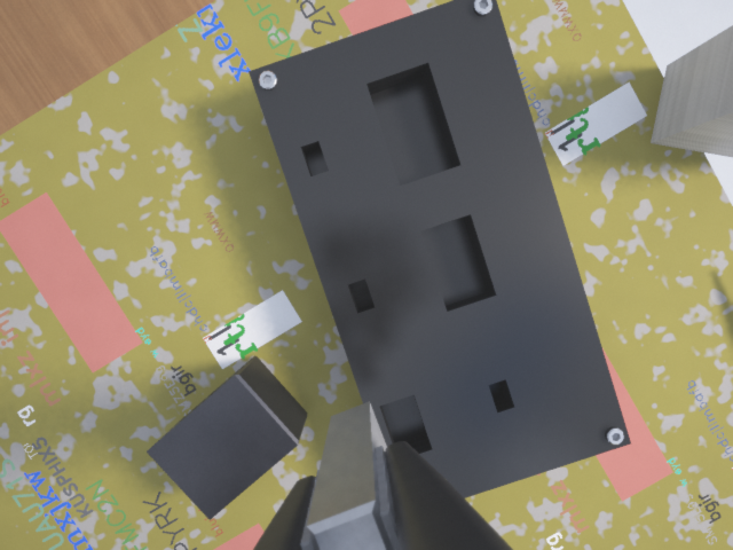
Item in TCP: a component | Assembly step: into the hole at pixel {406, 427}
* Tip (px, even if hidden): (363, 441)
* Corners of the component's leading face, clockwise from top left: (336, 416), (367, 404), (390, 465), (359, 477)
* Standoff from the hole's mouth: 35.2 mm
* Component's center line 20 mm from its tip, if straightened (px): (363, 485)
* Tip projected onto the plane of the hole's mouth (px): (362, 394)
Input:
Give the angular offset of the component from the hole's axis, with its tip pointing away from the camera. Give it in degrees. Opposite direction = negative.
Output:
3
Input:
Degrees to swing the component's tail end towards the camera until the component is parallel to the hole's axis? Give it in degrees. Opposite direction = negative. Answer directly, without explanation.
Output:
-3
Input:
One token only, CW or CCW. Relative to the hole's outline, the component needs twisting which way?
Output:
CW
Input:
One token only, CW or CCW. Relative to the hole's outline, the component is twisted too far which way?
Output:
CCW
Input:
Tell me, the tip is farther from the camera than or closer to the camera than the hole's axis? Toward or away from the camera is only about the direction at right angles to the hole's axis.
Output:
Closer
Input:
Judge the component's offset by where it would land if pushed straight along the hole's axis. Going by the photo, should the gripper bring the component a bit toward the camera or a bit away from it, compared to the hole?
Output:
A bit away from the camera, 15.0 mm.
